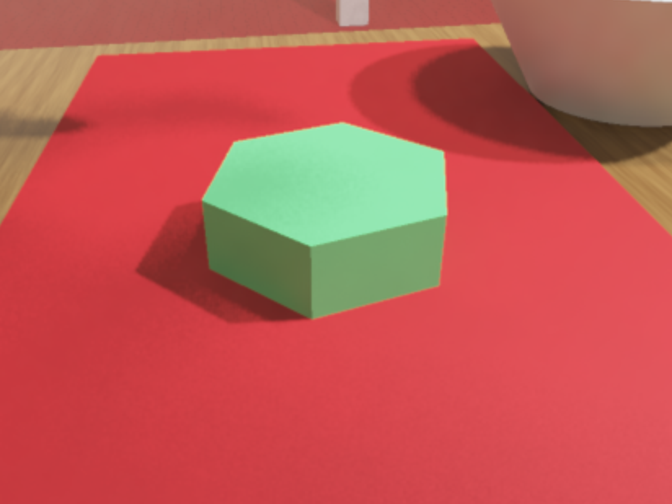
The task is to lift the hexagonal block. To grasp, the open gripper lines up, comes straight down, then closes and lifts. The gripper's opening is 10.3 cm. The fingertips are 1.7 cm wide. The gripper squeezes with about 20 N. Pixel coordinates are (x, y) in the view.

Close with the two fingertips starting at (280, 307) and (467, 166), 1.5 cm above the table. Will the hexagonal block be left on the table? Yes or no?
No
